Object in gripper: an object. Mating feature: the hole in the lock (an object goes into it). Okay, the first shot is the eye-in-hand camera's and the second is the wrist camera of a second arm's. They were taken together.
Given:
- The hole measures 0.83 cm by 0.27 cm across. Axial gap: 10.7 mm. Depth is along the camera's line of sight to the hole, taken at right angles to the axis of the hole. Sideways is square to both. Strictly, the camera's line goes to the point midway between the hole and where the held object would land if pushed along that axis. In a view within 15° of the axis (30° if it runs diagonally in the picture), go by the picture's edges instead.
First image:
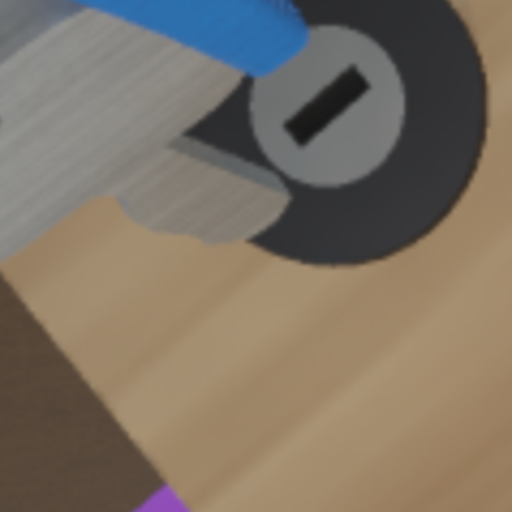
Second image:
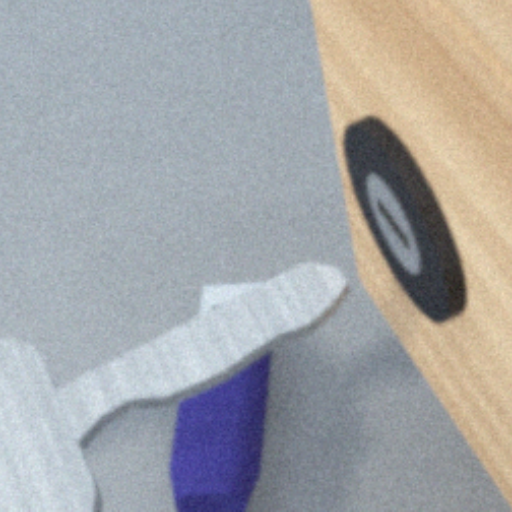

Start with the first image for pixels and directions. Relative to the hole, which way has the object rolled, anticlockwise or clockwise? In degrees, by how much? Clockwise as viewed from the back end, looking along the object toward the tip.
Clockwise, 5 degrees
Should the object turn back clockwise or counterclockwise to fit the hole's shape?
counterclockwise
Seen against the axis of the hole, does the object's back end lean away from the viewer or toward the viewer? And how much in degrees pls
Away, 1 degree
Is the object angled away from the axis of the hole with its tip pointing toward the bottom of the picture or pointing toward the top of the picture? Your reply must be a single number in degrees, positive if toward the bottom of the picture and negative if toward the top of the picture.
1
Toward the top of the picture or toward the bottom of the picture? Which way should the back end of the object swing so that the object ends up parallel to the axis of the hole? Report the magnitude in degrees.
Down, 1 degree
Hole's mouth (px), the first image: (326, 106)
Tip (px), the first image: (257, 217)
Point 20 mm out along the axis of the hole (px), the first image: (256, 69)
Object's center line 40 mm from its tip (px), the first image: (57, 147)
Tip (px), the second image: (343, 280)
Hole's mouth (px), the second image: (393, 223)
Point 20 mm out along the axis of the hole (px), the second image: (248, 295)
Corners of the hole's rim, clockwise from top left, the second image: (376, 195), (408, 238), (410, 252), (378, 209)
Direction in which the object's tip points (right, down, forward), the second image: [0.85, -0.40, 0.34]
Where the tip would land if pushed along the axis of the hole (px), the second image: (424, 239)
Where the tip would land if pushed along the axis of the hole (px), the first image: (295, 228)
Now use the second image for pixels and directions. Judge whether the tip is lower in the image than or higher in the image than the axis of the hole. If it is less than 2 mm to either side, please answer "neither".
Lower
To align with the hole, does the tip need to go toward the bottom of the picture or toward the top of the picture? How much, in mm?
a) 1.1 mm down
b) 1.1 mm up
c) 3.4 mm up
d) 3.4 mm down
c
